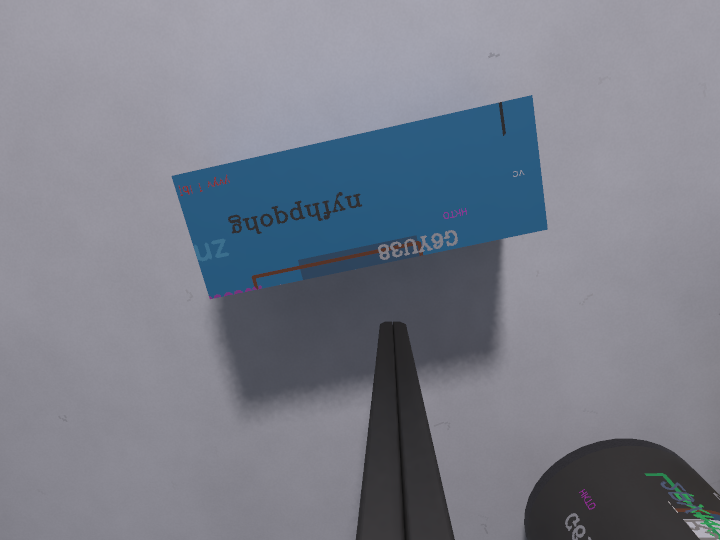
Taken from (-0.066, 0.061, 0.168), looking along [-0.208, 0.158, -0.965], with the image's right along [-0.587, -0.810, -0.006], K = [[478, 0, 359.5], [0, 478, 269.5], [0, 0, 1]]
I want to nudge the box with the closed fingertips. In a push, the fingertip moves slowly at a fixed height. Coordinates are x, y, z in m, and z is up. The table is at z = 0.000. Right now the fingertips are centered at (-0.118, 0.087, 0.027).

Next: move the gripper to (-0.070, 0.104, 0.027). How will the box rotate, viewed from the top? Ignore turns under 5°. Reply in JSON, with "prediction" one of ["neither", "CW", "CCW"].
{"prediction": "CW"}

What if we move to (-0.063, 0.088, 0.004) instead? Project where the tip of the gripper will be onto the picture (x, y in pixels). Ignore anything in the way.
(292, 179)
